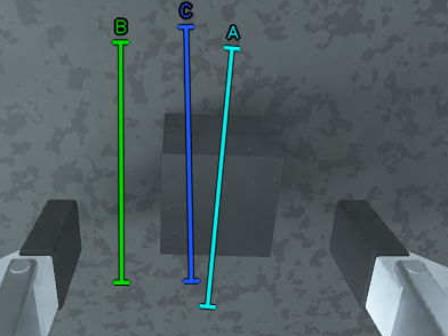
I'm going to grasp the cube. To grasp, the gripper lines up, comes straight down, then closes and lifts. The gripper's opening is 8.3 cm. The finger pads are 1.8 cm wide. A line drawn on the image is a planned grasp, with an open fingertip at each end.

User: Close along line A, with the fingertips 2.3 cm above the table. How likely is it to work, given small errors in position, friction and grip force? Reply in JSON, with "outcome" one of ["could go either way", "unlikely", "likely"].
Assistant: {"outcome": "likely"}
